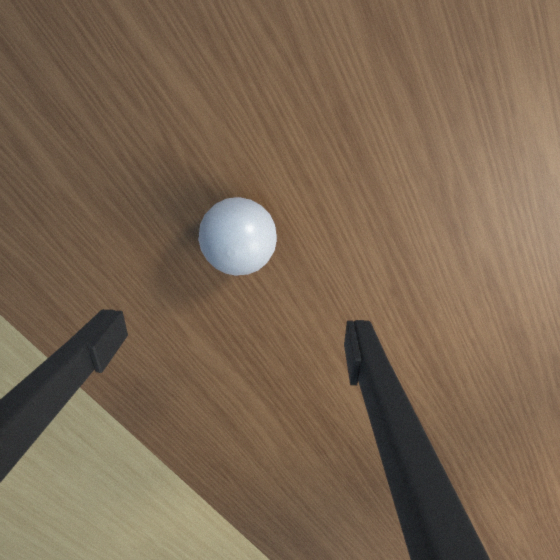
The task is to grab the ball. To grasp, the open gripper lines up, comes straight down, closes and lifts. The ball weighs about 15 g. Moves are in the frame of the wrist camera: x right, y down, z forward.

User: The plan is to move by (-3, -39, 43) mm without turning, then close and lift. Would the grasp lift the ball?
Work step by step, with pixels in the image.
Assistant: Open fingertips: (158, 227) and (322, 232)
Their height above the table: 20 mm
Way in: clear.
The fingers overlap it by 17 mm from their tips.
Width at the pads: 35 mm
Once gripped, the pads press on it about 10° from head-on.
Weight: about 15 g
Center of mass: (238, 236), 4 mm horizontally from the middle of where it's gripped
The pads can hold that.
Answer: Yes

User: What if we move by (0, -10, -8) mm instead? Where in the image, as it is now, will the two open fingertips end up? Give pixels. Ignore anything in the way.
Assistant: (116, 296) and (349, 305)

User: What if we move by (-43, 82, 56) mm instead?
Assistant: (87, 472) and (237, 482)

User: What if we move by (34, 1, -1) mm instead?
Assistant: (222, 326) and (445, 336)
